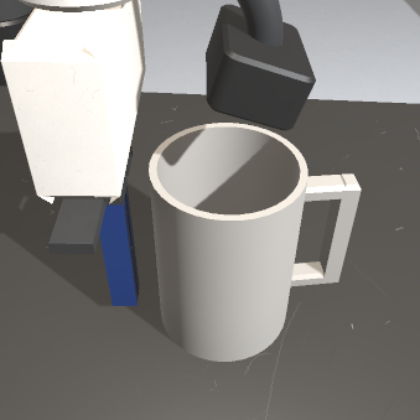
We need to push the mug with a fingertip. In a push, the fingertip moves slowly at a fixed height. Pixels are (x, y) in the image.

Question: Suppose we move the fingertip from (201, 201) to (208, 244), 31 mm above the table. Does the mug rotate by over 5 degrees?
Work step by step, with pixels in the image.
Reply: In the image, it goes mostly down.
The center of mass is at (238, 251). Projected to the push's height, it's at (237, 269).
The push's line passes left of the center of mass.
Pushing down, left of the center of mass, turns it counterclockwise.
Answer: Yes
